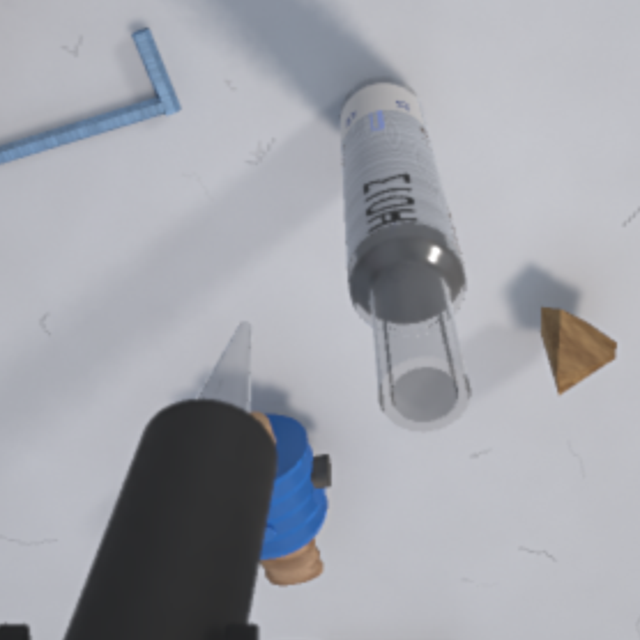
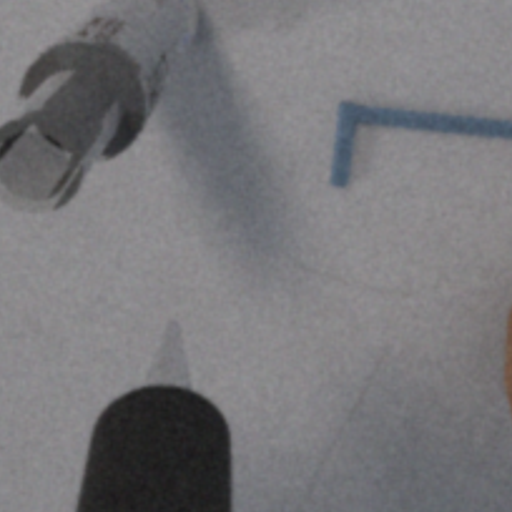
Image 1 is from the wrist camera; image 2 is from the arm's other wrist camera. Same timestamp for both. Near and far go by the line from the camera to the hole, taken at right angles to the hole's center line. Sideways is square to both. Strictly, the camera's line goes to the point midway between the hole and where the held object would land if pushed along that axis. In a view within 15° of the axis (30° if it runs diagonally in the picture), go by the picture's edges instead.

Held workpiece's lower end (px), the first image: [245, 326]
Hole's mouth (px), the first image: [424, 395]
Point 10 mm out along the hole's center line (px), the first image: [433, 454]
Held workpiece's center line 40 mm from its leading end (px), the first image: [157, 637]
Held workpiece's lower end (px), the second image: [172, 325]
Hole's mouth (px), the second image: [32, 166]
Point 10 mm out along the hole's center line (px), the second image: [4, 201]
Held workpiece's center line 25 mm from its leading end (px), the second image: [158, 476]
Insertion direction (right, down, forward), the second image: [-0.03, -0.32, 0.95]
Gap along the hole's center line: 2 mm
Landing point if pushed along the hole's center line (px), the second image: [174, 317]
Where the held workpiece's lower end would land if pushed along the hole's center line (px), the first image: [246, 317]

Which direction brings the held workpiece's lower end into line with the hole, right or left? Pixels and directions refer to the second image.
Left

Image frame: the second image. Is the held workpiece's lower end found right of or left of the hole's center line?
Right

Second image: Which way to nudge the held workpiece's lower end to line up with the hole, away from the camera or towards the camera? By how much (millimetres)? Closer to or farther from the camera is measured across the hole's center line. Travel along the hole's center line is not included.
Towards, 9 mm

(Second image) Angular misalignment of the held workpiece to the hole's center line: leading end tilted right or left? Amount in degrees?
Left, 5°

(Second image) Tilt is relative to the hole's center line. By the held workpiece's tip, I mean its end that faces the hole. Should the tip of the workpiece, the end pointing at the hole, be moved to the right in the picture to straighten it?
Yes
